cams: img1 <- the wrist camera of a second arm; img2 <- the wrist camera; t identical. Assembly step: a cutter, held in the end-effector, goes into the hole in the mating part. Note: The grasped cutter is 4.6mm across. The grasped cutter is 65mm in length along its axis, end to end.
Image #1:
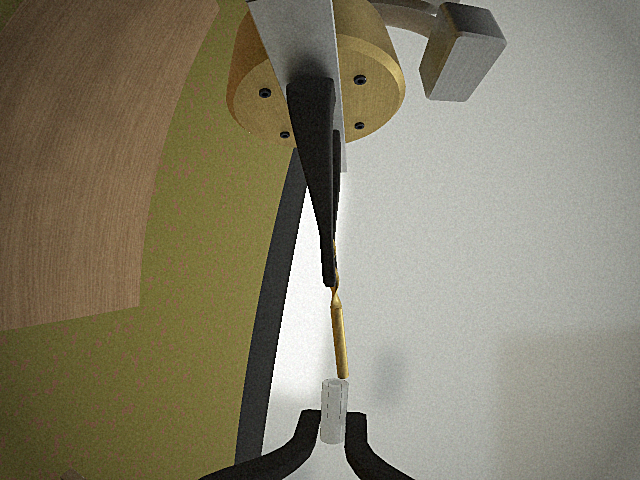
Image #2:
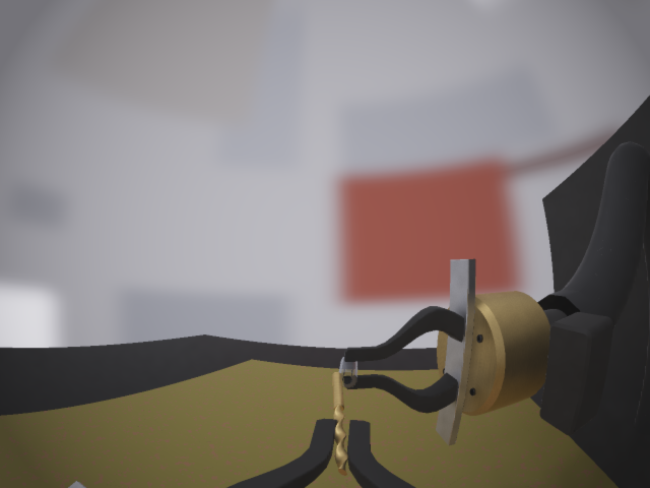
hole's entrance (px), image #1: (335, 382)
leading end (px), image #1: (343, 377)
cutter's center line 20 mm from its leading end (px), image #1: (338, 330)
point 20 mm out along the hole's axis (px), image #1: (337, 332)
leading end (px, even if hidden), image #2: (337, 375)
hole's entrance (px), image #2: (347, 379)
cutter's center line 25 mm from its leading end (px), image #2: (338, 403)
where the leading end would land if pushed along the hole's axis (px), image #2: (337, 374)
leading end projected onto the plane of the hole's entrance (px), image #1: (343, 378)
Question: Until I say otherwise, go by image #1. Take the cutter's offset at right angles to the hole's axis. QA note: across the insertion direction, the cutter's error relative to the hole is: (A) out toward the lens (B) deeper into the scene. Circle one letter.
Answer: B
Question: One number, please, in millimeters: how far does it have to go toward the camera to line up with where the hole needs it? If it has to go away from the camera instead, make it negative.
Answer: +5.2 mm
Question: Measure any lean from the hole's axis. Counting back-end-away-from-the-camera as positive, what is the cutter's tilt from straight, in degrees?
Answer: -6 degrees
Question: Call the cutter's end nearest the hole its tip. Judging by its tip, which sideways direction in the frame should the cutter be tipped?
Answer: Left
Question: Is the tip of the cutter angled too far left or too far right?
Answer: Too far right
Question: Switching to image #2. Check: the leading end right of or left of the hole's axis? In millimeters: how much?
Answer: left, 5.6 mm
